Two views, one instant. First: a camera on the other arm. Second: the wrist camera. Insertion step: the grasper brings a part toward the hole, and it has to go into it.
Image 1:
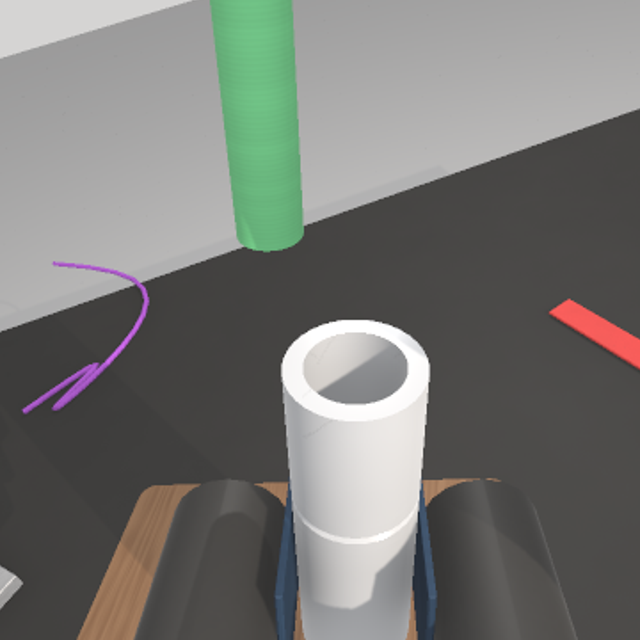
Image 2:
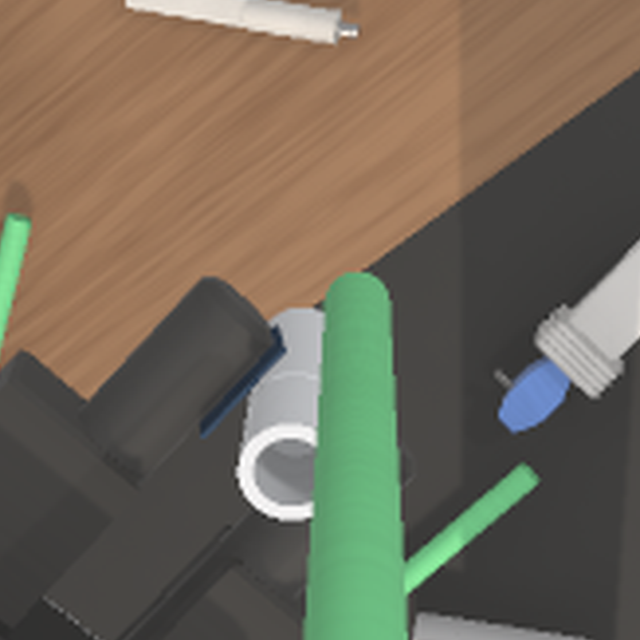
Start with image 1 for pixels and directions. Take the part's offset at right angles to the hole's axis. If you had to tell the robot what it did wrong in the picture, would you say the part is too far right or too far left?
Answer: I'd say it's too far left.

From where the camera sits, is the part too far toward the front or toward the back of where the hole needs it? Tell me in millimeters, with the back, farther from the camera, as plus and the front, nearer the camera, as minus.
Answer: +23 mm
